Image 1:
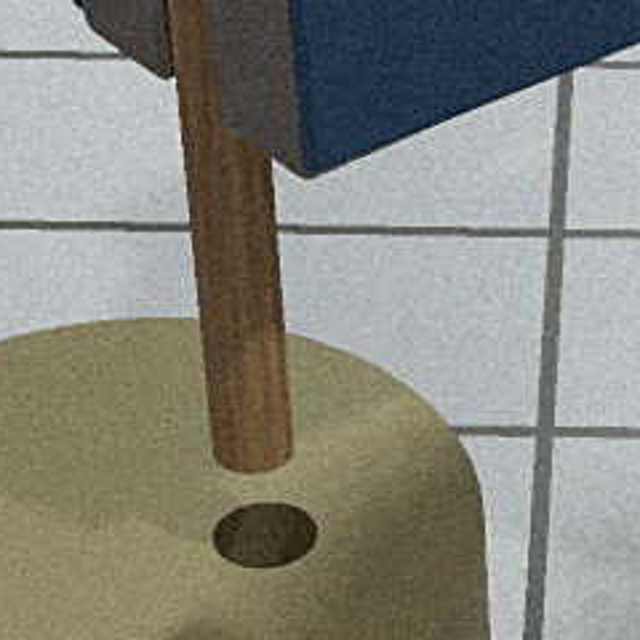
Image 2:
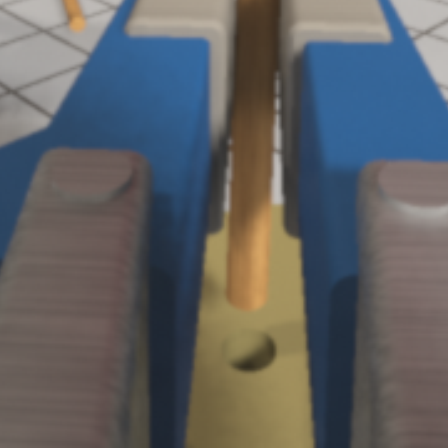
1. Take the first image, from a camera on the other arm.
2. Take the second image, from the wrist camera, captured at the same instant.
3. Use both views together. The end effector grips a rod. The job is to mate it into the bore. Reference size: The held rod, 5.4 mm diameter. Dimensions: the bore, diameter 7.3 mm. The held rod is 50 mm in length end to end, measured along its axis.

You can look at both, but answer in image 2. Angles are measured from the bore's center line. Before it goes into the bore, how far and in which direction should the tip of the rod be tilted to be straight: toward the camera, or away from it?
2° toward the camera
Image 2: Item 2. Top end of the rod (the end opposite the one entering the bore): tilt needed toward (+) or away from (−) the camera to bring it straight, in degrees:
-2°
